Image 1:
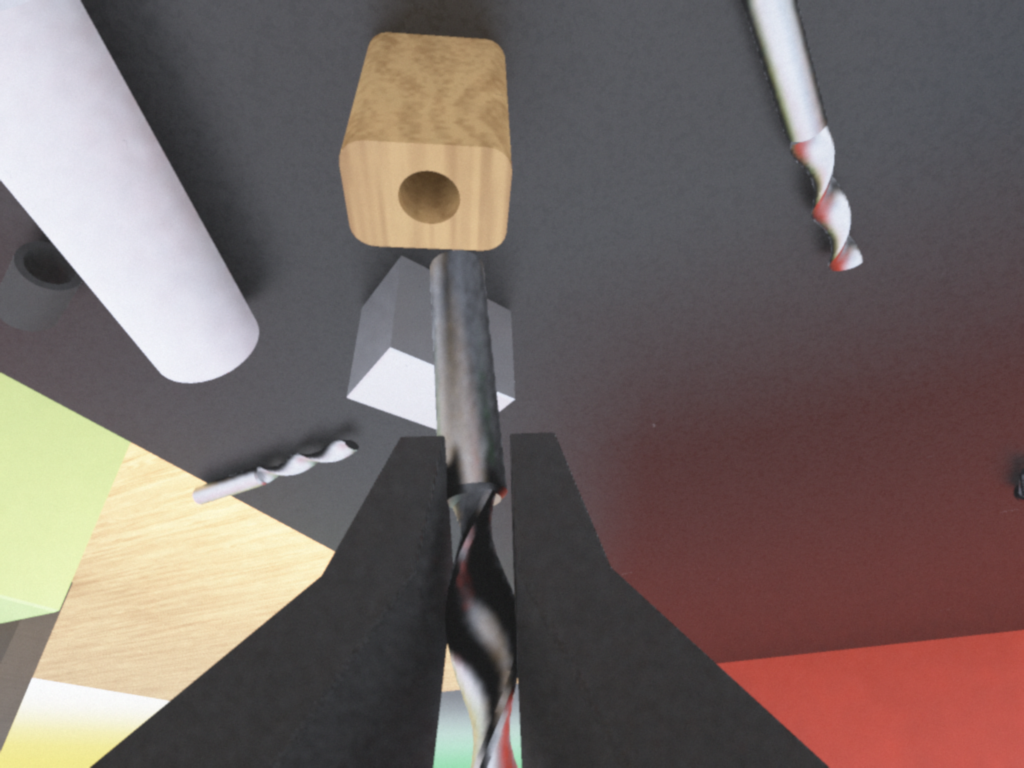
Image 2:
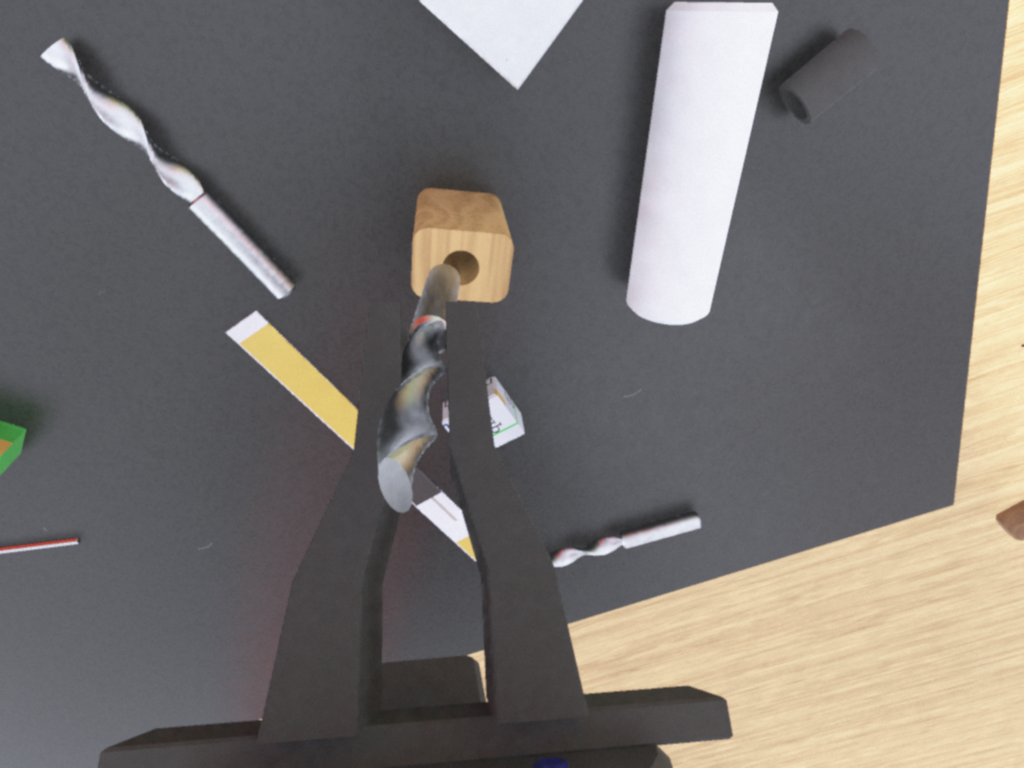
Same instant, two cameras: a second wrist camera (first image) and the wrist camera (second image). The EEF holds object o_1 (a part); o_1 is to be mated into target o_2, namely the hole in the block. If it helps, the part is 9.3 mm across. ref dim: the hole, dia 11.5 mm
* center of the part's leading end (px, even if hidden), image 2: [443, 279]
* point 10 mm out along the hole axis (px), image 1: [426, 232]
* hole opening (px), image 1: [429, 198]
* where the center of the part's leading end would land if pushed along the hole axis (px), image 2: [443, 258]
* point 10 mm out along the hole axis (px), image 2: [461, 281]

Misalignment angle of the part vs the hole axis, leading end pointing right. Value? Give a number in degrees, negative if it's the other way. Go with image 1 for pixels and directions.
-5

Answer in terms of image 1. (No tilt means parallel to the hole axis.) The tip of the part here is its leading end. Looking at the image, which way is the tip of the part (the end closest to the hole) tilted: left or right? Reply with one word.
left

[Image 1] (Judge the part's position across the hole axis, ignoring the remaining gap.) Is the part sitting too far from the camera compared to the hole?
Yes

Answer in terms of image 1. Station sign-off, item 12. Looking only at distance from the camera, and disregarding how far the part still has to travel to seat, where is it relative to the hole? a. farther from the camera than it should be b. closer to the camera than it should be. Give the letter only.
a
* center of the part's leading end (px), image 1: [456, 265]
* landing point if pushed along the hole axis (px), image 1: [458, 211]

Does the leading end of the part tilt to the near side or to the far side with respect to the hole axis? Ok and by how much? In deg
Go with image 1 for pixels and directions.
6 degrees to the near side

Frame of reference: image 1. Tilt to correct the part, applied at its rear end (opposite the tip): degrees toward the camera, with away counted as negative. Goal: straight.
6°
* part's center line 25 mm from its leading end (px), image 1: [465, 389]

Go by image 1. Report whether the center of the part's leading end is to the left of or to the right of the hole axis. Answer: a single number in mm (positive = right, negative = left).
5.6

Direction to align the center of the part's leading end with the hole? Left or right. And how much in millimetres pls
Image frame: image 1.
5.6 mm left
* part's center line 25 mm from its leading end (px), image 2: [436, 309]
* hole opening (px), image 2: [460, 268]
